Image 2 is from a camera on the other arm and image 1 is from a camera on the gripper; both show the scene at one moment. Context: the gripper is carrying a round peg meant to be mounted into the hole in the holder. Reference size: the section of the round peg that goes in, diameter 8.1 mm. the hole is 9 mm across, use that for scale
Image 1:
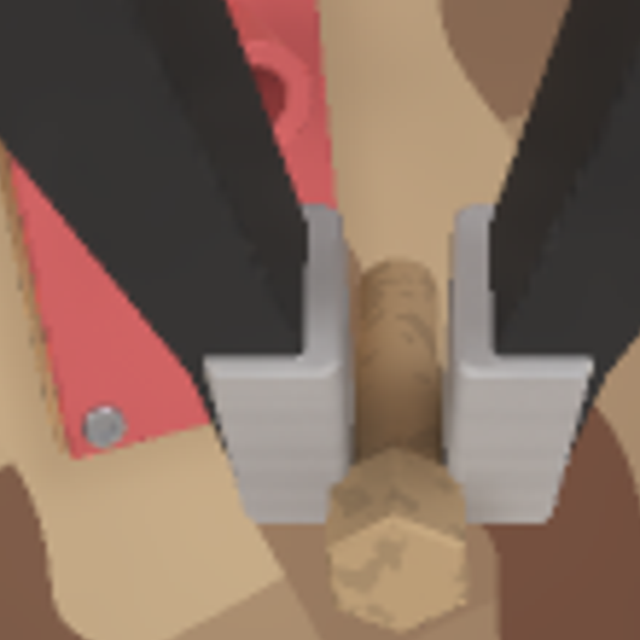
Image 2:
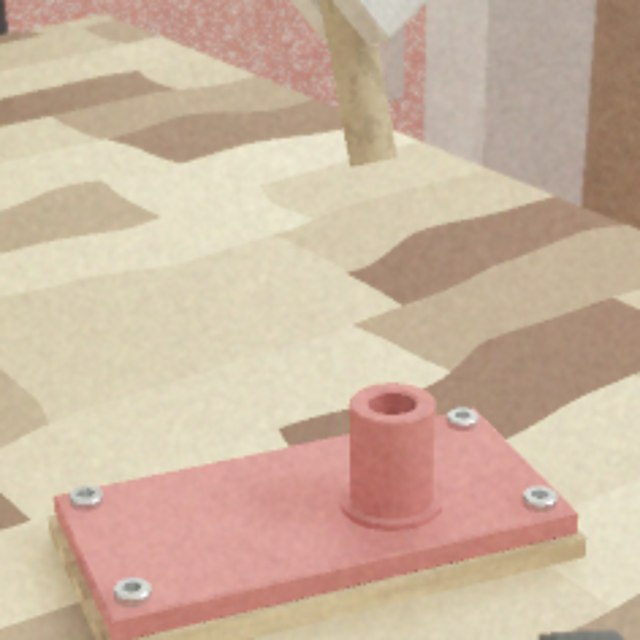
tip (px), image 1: [398, 292]
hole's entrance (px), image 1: [253, 103]
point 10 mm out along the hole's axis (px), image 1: [277, 131]
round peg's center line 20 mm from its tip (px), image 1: [398, 409]
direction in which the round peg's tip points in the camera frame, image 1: [0.01, -0.62, 0.78]
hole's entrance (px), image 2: [392, 401]
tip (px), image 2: [373, 162]
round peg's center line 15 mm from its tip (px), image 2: [357, 70]
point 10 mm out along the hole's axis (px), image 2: [392, 352]
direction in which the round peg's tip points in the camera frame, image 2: [0.19, 0.95, 0.23]
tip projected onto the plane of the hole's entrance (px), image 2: [374, 407]
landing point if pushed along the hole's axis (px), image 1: [262, 130]
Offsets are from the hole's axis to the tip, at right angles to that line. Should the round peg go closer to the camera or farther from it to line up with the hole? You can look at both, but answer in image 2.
Farther
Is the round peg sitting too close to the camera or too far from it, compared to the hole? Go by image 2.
Too close
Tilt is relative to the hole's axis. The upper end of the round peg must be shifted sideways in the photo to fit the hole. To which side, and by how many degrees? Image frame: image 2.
Right, 11°
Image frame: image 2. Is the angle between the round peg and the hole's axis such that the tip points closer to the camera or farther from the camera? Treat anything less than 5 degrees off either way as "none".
closer
